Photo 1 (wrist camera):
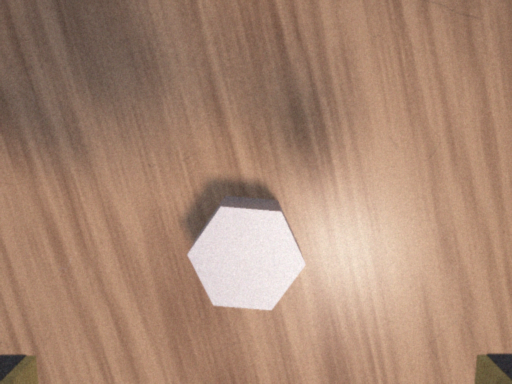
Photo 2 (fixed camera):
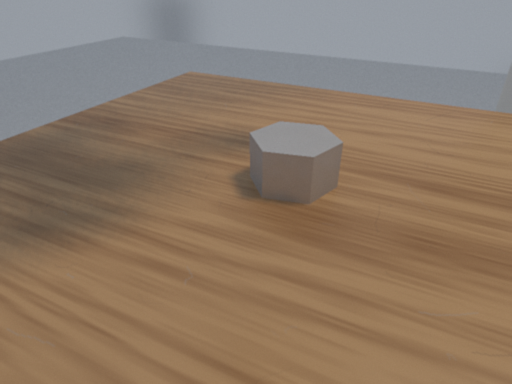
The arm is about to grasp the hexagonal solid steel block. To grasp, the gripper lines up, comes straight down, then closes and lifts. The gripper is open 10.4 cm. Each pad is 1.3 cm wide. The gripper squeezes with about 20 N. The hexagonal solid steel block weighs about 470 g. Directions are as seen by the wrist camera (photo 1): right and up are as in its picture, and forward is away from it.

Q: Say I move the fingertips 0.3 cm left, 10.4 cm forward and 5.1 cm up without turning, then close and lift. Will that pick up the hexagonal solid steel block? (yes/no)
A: no
